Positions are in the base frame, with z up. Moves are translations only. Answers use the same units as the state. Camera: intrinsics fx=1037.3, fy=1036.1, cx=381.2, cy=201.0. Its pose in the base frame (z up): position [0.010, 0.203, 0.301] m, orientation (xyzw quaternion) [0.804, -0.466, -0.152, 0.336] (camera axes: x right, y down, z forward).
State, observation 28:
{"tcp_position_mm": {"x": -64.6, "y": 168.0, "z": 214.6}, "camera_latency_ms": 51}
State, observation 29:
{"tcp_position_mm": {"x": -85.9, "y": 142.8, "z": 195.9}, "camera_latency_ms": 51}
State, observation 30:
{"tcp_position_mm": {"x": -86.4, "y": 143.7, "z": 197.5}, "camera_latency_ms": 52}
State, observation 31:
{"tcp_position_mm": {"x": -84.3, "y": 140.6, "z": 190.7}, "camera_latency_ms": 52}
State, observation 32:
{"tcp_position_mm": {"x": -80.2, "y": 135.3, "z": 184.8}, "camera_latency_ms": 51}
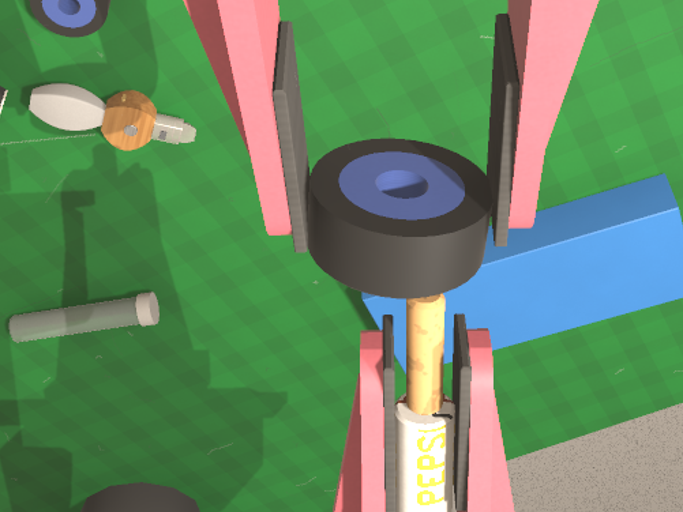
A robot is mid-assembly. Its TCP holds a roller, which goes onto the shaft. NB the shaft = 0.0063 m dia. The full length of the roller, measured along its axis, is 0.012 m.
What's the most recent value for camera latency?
51 ms

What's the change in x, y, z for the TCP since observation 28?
{"x": -15.6, "y": -32.7, "z": -29.8}

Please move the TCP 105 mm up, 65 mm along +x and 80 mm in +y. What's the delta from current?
{"x": 65.0, "y": 80.0, "z": 105.0}

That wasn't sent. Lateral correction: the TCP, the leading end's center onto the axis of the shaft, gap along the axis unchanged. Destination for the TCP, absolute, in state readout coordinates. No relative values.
{"x": -77.6, "y": 131.1, "z": 185.1}
